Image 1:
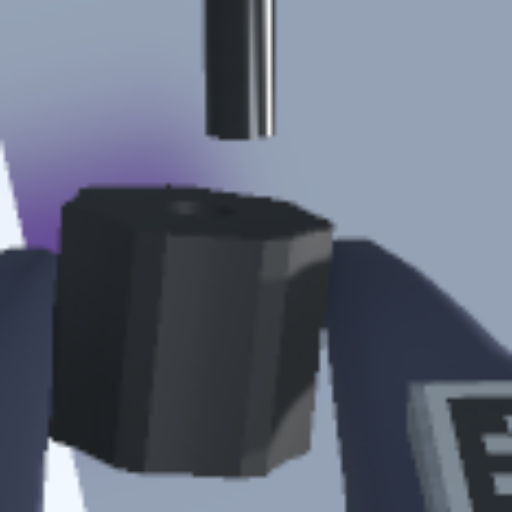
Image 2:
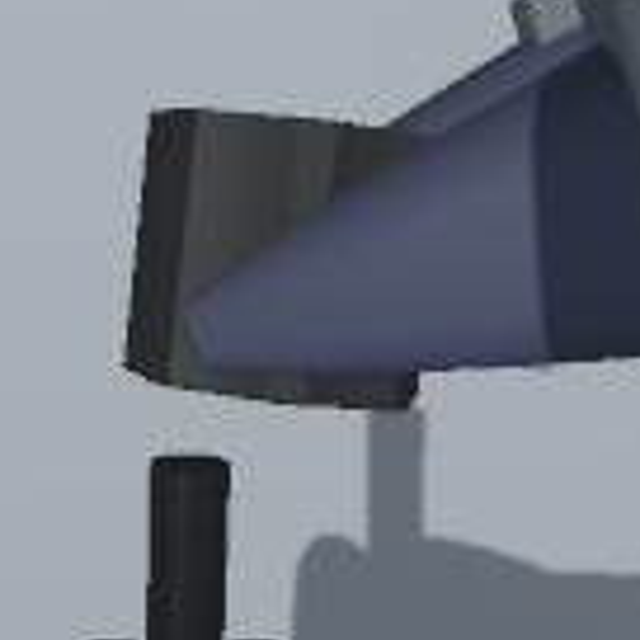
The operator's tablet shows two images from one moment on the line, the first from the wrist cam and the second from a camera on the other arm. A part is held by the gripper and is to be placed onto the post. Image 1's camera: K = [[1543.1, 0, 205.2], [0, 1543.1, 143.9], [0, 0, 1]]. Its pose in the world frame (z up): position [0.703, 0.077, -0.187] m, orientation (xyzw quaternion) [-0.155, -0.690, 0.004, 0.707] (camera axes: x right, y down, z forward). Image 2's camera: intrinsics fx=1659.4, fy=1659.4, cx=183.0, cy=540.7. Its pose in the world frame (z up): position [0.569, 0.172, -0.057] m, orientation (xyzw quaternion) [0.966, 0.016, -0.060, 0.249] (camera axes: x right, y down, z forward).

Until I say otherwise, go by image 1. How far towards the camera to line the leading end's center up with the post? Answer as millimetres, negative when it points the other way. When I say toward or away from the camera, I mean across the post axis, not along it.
-6.6
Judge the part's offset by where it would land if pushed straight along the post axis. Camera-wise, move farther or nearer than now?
Farther
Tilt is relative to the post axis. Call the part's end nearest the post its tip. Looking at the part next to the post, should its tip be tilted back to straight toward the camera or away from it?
Its tip should be tilted back toward the camera.
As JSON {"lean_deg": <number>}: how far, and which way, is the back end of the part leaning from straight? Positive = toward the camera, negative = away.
{"lean_deg": 4}
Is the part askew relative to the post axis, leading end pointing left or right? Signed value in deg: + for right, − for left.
+7
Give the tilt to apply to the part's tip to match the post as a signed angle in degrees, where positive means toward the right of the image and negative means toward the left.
-7°
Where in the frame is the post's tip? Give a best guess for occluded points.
[241, 132]
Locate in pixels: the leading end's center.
[198, 208]
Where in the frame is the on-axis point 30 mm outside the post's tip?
[246, 419]
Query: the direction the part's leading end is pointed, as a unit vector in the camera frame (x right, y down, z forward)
[0.10, -0.99, -0.13]
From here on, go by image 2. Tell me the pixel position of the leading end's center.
[271, 388]
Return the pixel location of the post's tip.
[190, 463]
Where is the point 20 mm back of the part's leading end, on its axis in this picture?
[300, 152]
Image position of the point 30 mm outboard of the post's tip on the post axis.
[200, 100]
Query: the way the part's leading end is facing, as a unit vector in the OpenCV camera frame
[-0.11, 0.98, 0.19]
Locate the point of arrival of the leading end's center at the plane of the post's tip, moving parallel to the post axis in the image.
[268, 454]
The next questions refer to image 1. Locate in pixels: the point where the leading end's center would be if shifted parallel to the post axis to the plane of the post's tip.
[196, 148]
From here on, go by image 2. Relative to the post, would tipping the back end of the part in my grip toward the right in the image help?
No
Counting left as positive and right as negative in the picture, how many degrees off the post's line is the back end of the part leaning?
-5°
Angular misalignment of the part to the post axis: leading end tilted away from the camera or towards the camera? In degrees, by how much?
Towards, 7 deg
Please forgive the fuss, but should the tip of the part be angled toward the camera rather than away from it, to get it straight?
No
